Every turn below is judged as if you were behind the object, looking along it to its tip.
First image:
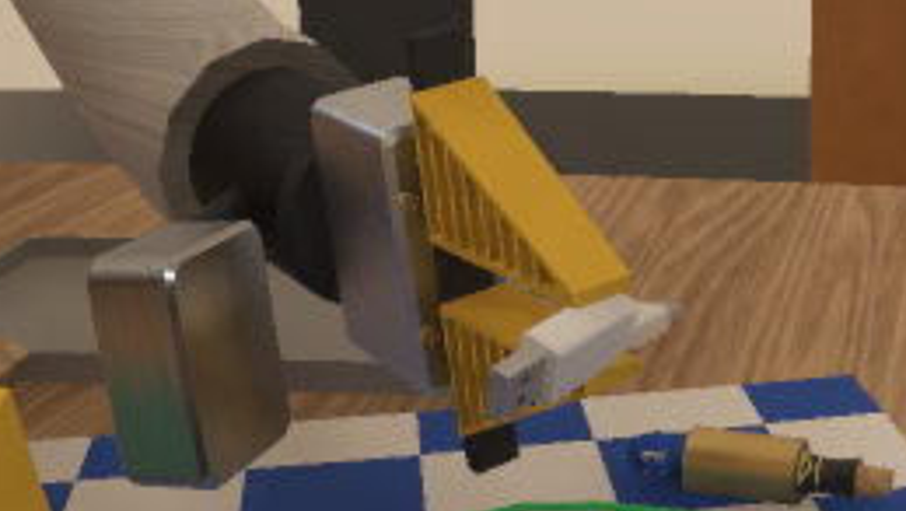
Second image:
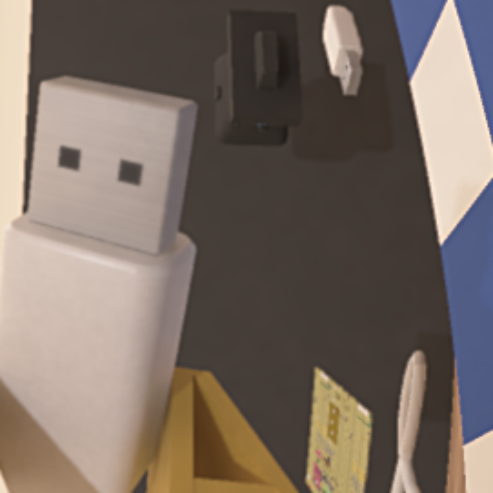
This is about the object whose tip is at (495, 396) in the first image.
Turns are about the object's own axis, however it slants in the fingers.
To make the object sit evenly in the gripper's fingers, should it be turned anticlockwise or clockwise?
Clockwise
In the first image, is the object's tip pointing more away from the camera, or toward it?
Toward
